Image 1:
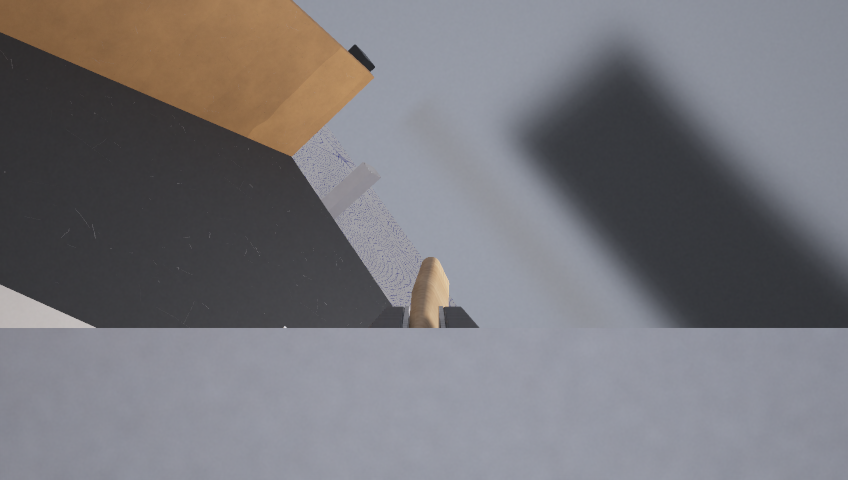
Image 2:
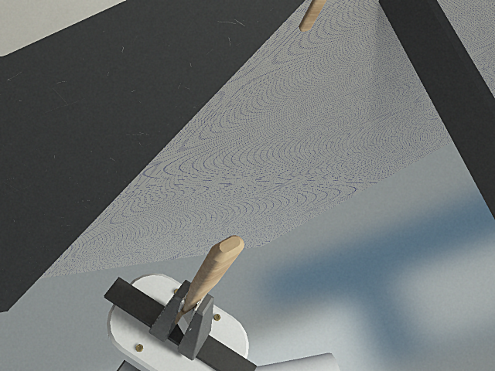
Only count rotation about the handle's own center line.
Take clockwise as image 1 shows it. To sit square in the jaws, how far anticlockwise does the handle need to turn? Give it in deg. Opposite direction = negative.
-25
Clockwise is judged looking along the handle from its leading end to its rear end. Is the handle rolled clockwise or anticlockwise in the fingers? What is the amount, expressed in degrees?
25° clockwise
